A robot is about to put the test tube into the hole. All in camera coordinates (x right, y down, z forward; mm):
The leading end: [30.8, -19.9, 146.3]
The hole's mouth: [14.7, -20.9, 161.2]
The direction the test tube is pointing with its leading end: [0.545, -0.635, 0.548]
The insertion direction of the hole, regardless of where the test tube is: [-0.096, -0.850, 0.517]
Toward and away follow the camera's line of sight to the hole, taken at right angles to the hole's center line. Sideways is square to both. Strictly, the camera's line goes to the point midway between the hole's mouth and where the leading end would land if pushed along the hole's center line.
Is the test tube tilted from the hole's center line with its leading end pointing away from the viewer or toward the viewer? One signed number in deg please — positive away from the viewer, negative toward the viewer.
21
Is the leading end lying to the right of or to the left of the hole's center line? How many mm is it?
Right, 17.8 mm
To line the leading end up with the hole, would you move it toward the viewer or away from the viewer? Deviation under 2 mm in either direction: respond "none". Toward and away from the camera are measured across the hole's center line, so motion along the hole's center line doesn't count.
Away
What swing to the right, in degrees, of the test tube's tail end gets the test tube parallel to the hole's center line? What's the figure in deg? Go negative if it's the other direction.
34
